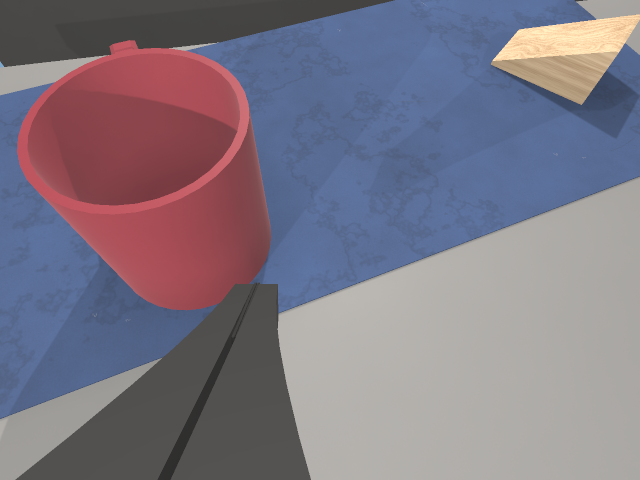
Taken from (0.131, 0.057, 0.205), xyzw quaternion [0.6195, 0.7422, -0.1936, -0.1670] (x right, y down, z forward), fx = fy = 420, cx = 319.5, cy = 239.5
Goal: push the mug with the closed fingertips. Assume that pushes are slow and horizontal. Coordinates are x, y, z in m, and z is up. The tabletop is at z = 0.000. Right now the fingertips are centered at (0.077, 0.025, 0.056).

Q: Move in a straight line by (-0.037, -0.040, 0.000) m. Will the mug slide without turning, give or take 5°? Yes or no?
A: Yes

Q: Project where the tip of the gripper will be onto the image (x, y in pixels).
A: (187, 203)
